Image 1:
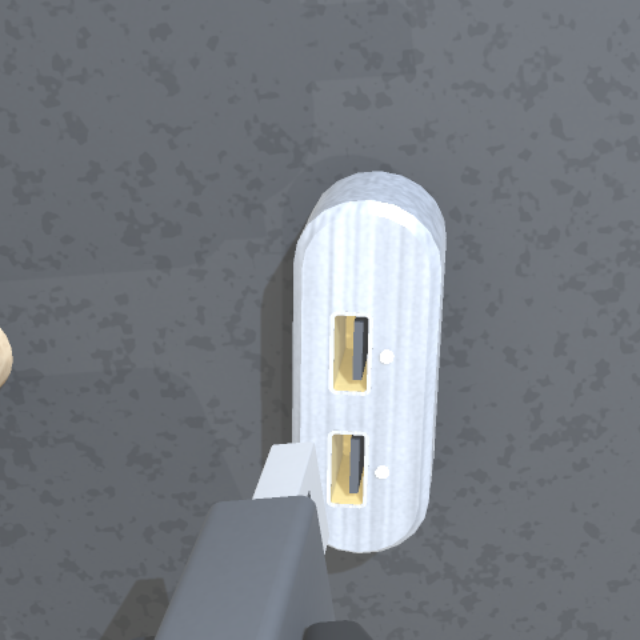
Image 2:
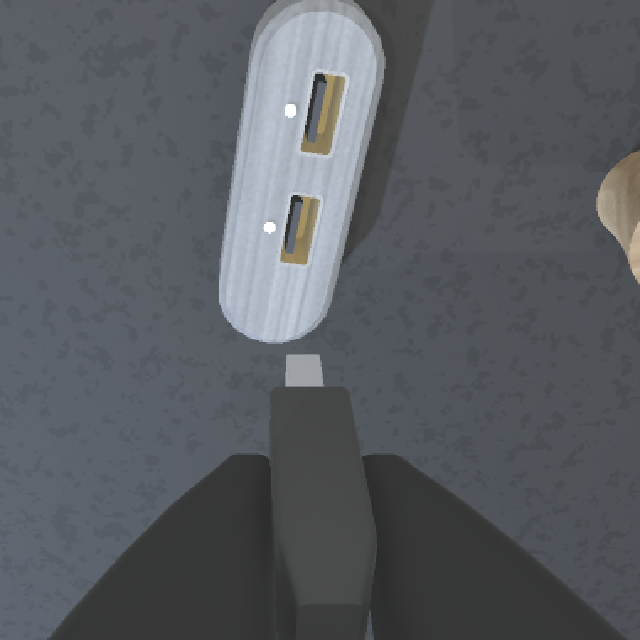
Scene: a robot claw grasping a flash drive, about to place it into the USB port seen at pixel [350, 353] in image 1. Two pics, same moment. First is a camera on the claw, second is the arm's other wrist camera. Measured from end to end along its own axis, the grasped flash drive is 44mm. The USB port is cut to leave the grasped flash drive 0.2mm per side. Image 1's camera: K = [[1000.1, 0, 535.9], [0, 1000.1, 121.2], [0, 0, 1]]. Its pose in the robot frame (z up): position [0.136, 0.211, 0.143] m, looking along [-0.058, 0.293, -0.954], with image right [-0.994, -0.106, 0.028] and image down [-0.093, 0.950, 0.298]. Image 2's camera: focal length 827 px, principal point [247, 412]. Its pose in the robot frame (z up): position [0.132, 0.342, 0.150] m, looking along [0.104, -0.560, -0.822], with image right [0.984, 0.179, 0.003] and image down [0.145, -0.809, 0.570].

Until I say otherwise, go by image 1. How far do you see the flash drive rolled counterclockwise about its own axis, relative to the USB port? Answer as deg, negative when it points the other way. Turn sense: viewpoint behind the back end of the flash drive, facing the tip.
9
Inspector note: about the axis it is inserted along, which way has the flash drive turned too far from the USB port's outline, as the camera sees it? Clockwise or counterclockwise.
counterclockwise
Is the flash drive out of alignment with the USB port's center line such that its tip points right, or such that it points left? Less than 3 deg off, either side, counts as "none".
none
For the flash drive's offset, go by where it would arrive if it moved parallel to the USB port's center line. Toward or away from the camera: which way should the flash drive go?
Away from the camera
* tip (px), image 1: [301, 490]
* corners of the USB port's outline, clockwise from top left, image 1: [334, 314], [368, 316], [366, 391], [333, 390]
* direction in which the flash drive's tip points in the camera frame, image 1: [-0.03, -0.30, 0.95]
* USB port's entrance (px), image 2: [299, 230]
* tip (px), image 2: [301, 390]
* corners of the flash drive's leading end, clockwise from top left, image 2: [286, 353], [319, 353], [315, 425], [284, 425]
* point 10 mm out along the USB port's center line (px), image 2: [302, 254]
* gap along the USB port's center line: 40.0 mm
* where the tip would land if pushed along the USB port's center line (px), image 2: [288, 268]
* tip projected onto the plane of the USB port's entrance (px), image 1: [355, 309]
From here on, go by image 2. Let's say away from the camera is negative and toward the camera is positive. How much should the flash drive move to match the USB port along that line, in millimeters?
+6.7 mm
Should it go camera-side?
Yes.
